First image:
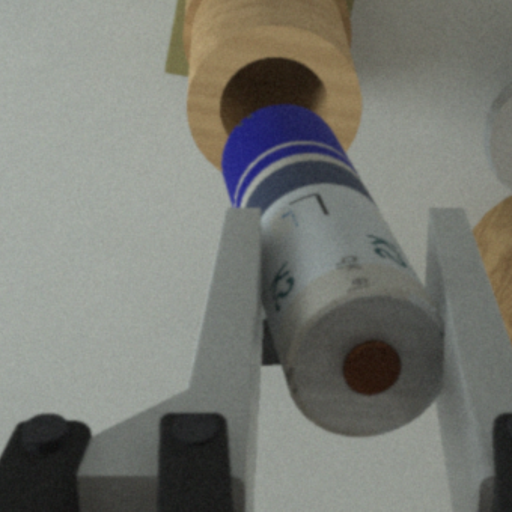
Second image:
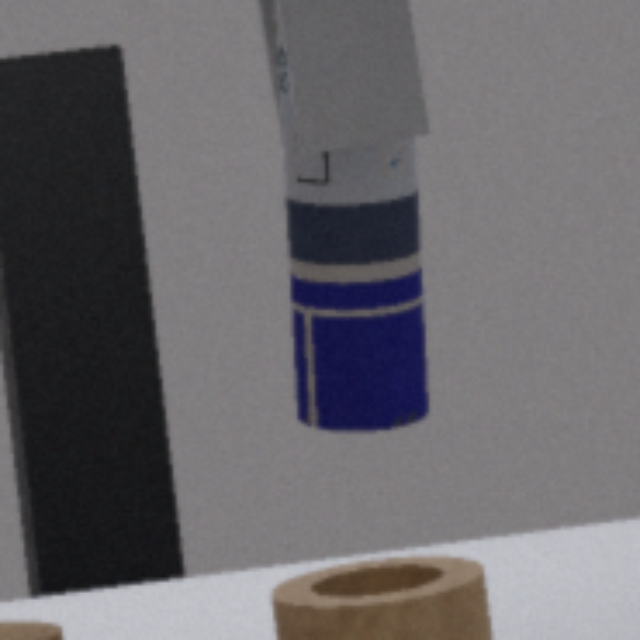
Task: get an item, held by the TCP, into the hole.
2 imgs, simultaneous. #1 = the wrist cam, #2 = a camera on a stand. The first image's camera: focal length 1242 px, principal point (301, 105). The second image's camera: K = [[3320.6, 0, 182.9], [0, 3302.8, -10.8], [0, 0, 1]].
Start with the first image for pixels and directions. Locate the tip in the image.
(280, 160)
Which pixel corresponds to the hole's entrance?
(274, 108)
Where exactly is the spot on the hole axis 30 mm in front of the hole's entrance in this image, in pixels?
(281, 175)
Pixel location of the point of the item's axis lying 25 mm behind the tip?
(305, 217)
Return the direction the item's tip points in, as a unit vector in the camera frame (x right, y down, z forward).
[-0.17, -0.32, 0.93]
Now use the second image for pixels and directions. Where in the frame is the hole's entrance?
(377, 580)
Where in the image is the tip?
(363, 415)
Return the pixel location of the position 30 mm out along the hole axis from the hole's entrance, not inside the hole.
(353, 395)
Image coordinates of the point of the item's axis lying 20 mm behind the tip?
(356, 294)
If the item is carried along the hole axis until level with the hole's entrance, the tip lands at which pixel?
(384, 579)
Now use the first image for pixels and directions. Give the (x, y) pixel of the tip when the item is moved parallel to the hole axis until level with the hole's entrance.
(275, 103)
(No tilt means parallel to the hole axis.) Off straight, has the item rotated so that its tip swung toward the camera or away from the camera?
Away from the camera
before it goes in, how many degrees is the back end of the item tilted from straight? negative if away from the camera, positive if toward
+3.0°
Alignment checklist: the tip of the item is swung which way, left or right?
left
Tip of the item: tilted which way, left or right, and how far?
6.9° to the left
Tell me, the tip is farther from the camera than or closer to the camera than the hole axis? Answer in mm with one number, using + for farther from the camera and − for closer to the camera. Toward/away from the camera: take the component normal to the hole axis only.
-1.1
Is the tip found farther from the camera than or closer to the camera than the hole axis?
closer
